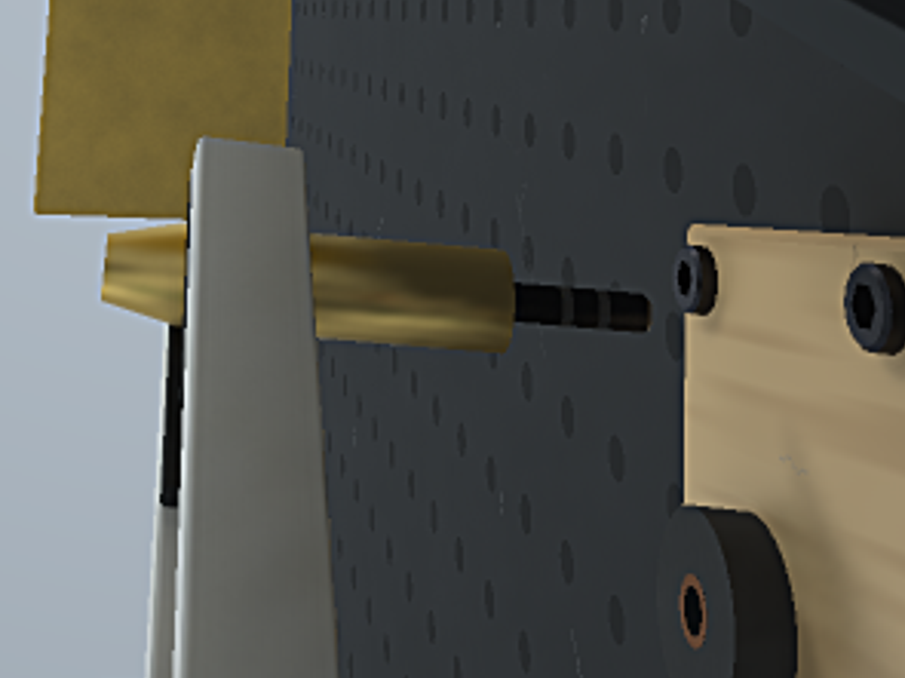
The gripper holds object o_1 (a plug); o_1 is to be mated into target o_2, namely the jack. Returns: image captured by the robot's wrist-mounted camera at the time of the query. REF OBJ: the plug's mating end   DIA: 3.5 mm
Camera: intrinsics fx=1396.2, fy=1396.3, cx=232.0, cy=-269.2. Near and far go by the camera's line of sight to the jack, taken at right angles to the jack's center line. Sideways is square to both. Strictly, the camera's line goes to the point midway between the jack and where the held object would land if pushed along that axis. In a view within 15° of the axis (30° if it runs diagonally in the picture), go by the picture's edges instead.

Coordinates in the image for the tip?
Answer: (648, 313)
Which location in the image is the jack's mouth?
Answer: (693, 610)
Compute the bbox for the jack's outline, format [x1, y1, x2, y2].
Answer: [684, 585, 702, 636]
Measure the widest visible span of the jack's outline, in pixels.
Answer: 52 px
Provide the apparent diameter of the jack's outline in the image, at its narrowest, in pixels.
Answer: 18 px
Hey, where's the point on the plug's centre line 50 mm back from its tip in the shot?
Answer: (122, 268)
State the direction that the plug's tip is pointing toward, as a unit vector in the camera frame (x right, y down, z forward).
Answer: [0.99, 0.10, 0.04]
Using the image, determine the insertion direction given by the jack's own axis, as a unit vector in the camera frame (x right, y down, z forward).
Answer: [0.99, 0.14, 0.06]
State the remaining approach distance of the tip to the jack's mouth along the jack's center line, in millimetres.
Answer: 4 mm
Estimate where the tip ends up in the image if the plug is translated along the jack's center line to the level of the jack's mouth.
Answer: (689, 318)
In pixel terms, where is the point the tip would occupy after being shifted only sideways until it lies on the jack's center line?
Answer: (648, 606)
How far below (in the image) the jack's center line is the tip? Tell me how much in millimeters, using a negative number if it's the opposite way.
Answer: -24
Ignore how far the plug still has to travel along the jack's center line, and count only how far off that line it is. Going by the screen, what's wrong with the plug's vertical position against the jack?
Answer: It's high
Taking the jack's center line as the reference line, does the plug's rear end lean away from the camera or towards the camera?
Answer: away
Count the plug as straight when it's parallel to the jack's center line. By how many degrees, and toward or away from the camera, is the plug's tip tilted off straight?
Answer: 2 degrees, toward the camera.
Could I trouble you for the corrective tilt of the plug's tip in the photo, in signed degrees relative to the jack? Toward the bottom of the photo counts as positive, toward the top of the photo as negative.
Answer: +2°
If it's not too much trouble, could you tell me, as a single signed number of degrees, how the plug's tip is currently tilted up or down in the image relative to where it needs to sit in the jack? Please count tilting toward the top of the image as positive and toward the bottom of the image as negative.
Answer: +2°
